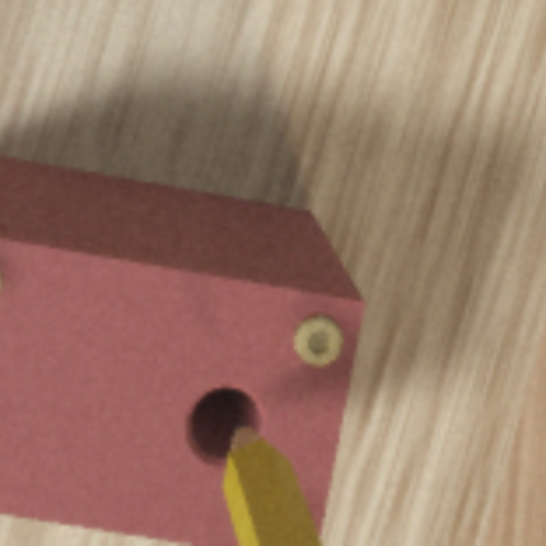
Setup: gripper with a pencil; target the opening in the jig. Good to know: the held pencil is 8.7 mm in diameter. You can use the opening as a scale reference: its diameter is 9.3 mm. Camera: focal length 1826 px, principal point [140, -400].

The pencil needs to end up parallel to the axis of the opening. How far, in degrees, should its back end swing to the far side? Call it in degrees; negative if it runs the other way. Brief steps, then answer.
If it were straight, the pencil would be seen about 24° from end-on
It's seen about 24° from end-on
Its back end leans 24 - 24 = 0°
=> 0
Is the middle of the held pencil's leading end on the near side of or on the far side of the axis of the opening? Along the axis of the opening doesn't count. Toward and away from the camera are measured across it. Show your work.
Leading end at [240, 425], opening at [226, 425]
Gap along the axis ≈ 5.0 mm
Pushed straight in, it lands at [234, 408]
Its miss has a component of 12.7 px to the near side
Scale that way ≈ 7.65 px/mm
Offset = 12.7 / 7.65 = 1.7 mm
=> near side
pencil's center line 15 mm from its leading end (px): [257, 477]
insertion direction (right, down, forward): [-0.09, 0.03, 1.00]
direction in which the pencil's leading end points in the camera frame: [-0.09, 0.03, 1.00]
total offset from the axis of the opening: 2.4 mm
